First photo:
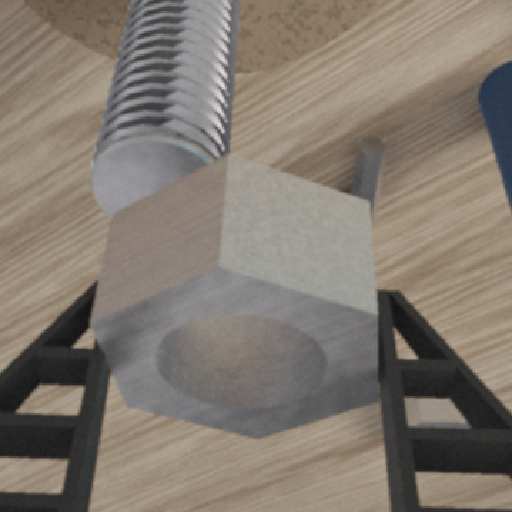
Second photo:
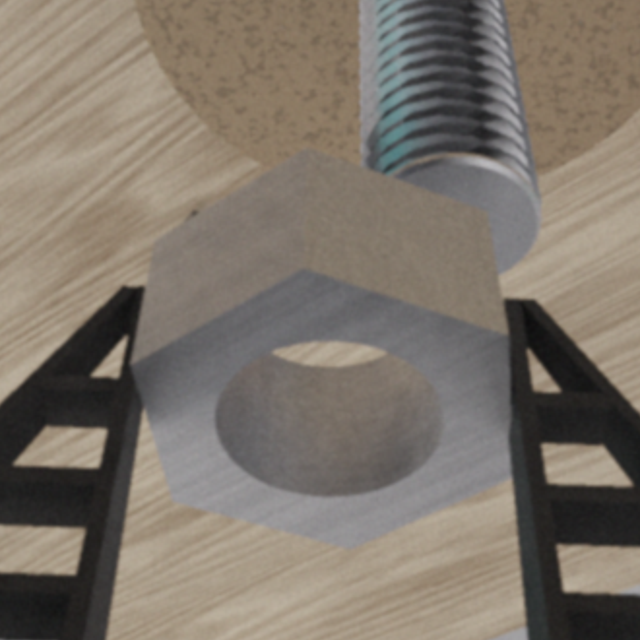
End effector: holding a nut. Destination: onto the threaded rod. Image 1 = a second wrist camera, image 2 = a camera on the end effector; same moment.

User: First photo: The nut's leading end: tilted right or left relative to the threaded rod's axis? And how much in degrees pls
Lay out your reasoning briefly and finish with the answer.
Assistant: Leading end at (247, 253)
10 mm back along its center line: (243, 316)
If it were straight, that would be at (245, 313)
The difference has a component of 0.6 px left
At about 8.08 px/mm, that's 0.6 / 8.08 = 0.1 mm
Its rear end leans asin(0.1 / 10) = 1° that way, so its leading end points right
So: right, 1 degree
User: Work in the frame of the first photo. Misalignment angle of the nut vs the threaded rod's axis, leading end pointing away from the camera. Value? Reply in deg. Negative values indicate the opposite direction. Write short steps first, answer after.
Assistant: If it were straight, the nut would be seen about 47° from end-on
It's seen about 51° from end-on
Its rear end leans 51 - 47 = 4° away from the camera, so its leading end points toward the camera
So: -4
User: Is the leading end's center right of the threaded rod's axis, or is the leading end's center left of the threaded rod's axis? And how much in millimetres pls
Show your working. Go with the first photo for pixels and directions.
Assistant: Leading end at (247, 253), threaded rod at (157, 191)
Gap along the axis ≈ 10.9 mm
Pushed straight on, it lands at (250, 196)
Its miss has a component of 93.0 px right
Scale that way ≈ 7.11 px/mm
Offset = 93.0 / 7.11 = 13.1 mm
So: right, 13.1 mm
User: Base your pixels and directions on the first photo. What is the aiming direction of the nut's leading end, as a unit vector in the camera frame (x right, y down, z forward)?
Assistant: [0.05, -0.74, 0.67]
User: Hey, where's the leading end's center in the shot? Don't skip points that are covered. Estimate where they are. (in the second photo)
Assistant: (330, 295)
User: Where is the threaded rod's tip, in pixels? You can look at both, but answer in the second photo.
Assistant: (452, 228)
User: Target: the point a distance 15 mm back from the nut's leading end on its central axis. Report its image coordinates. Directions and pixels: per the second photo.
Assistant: (329, 407)
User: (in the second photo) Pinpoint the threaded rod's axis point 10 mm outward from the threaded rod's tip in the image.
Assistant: (459, 295)
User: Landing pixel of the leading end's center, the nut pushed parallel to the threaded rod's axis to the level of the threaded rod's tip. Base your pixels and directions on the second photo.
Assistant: (331, 222)
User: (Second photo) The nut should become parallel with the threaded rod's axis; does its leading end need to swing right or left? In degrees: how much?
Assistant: right, 1 degree
